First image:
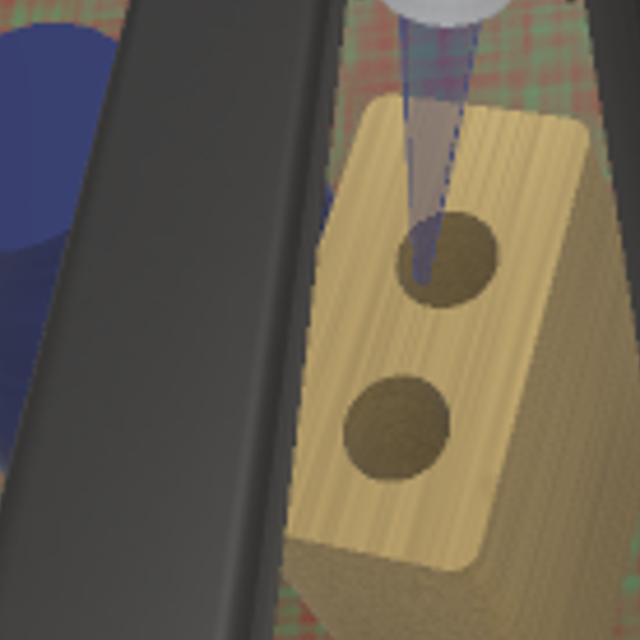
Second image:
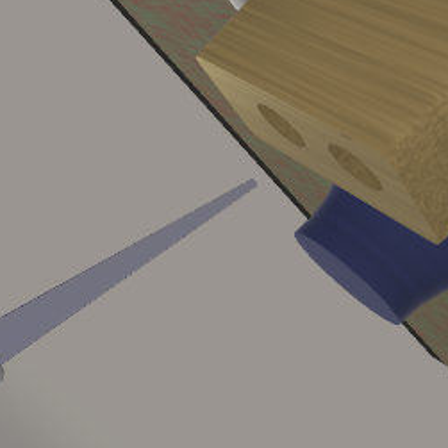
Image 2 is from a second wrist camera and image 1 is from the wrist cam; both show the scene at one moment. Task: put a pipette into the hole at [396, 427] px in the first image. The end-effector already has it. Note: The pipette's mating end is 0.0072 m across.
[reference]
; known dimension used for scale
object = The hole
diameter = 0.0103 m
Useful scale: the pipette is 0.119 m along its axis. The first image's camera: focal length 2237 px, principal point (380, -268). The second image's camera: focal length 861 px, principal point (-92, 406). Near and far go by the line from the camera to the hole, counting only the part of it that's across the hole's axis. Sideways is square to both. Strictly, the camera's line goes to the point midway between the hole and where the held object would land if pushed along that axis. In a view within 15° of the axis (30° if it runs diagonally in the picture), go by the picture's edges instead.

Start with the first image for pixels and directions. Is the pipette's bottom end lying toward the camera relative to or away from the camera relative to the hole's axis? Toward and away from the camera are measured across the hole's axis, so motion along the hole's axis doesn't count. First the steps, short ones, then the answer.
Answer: The first image: tip at (421, 278), hole at (396, 427)
The second image: tip at (254, 182), hole at (354, 167)
Let g be the gap along the axis, d the offset away from the first image's camera, and s the offset to the right in the first image
s ≈ 8.8 mm
In the first image it looks 9.8 mm out along the axis: 0.46 g + 0.89 d - 0.04 s = 9.8
In the second image it looks 10.7 mm out along the axis: 0.98 g + 0.21 d - 0.02 s = 10.7
Solving: g = 9.7 mm, d = 6.4 mm
=> away
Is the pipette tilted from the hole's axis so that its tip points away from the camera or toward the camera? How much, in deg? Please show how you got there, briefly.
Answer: Tip at (421, 278)
30 mm back along its center line: (433, 105)
If it were straight, that would be at (331, 111)
The difference has a component of 38.7 px toward the camera
At about 10.17 px/mm, that's 38.7 / 10.17 = 3.8 mm
Its rear end leans asin(3.8 / 30) = 7° that way, so its tip points away from the camera
=> away, 7 degrees
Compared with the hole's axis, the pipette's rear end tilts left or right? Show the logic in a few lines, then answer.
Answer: Tip at (421, 278)
30 mm back along its center line: (433, 105)
If it were straight, that would be at (331, 111)
The difference has a component of 90.5 px right
At about 12.28 px/mm, that's 90.5 / 12.28 = 7.4 mm
Its rear end leans asin(7.4 / 30) = 14° that way, so its tip points left
=> right
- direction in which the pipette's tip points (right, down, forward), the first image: [-0.02, 0.66, 0.75]
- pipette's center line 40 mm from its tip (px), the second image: (38, 317)
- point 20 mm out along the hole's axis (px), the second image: (251, 267)
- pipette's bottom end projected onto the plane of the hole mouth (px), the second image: (302, 133)
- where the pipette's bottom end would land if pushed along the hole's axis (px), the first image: (446, 325)
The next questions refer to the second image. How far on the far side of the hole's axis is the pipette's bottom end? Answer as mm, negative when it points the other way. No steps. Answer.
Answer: 5.8
